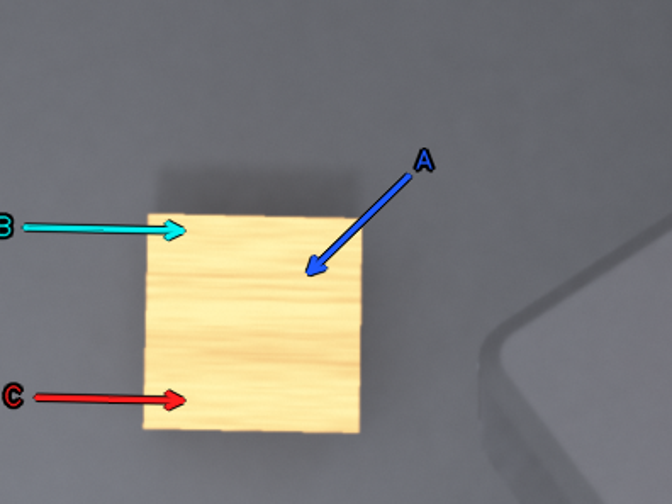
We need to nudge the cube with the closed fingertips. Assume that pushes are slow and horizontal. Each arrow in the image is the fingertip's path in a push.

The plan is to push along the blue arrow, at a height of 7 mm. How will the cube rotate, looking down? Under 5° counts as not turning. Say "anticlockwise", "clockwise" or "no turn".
no turn
